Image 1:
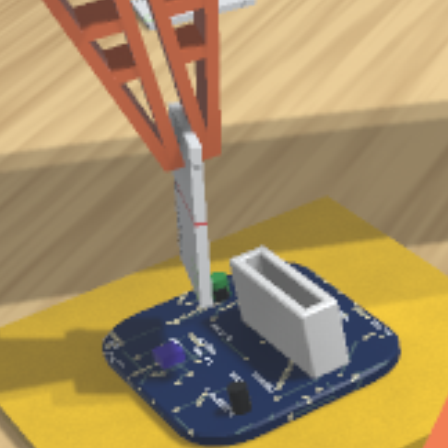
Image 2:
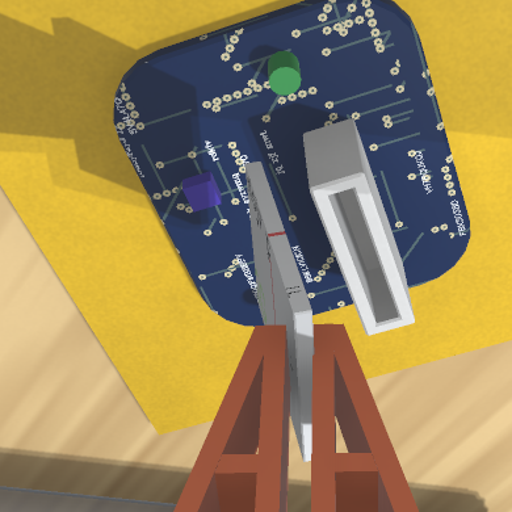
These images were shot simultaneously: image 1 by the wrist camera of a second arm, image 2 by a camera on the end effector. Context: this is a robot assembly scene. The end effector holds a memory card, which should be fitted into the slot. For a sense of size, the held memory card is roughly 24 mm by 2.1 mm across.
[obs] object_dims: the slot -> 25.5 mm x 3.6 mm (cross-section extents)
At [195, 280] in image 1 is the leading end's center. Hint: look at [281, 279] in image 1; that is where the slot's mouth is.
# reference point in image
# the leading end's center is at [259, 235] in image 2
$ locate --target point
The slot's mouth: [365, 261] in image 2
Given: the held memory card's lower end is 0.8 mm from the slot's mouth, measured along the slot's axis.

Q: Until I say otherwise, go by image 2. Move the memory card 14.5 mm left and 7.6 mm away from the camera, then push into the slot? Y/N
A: No. That move goes the wrong way. Tilt the memory card's back end 8° left and 2° away from the camera, pivoting on its leading end. Turn it 15° counterclockwise, as seen from its back end. Shift the memory card 14.5 mm right and 7.6 mm away from the camera. Then guide it straight in.
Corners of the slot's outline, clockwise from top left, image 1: [242, 258], [258, 252], [322, 300], [305, 307]
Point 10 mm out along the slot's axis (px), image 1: [271, 233]
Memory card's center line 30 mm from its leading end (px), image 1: [184, 133]
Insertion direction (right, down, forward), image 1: [0.09, 0.88, 0.46]
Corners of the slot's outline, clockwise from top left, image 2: [328, 197], [353, 189], [399, 318], [376, 324]
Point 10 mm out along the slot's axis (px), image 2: [373, 307]
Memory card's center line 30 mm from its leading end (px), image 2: [304, 380]
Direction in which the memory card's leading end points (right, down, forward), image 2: [-0.19, -0.62, 0.76]
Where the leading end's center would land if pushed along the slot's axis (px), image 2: [259, 232]
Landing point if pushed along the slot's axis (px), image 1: [196, 284]
